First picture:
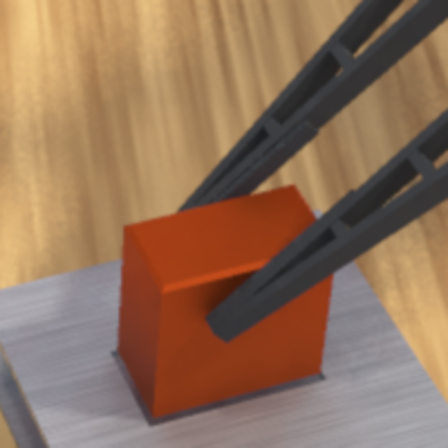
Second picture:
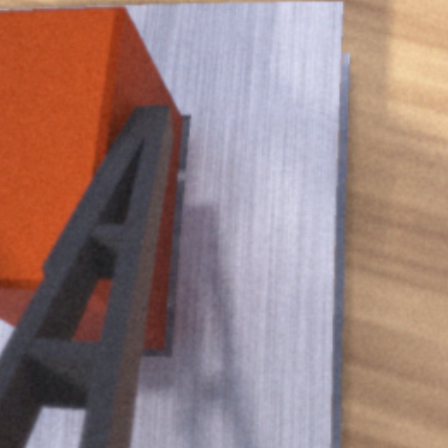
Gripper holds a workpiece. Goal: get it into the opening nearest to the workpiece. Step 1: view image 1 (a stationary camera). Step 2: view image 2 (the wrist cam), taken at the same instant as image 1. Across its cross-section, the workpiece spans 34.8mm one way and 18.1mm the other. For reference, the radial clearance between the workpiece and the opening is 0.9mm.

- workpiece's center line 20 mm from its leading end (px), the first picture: (224,291)
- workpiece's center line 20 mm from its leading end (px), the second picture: (71,183)
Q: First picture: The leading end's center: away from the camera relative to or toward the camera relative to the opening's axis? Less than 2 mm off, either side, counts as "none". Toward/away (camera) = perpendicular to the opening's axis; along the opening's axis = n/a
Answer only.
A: none
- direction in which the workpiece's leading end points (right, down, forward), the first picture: [0.01, 0.80, 0.60]
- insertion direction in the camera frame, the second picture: [0.00, 0.38, 0.92]
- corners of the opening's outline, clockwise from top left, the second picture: (67,115), (191,114), (172,357), (39,351)
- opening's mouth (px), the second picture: (115,230)
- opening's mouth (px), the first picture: (217,365)
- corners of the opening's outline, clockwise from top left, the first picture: (109,351), (282,306), (326,379), (149,427)
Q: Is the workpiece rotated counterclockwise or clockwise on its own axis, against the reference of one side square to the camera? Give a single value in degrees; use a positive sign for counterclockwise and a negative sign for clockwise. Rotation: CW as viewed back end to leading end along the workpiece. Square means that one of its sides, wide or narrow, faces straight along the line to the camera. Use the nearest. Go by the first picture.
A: 28.0
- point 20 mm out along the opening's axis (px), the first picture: (224,292)
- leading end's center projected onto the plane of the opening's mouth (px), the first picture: (217,365)
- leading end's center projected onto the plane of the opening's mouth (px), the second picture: (115,231)
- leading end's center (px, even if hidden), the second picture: (115,230)
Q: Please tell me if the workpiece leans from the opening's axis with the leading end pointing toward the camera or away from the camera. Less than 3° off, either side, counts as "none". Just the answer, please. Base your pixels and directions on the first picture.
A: none
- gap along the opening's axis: 0.0 cm
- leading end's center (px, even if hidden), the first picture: (217,364)
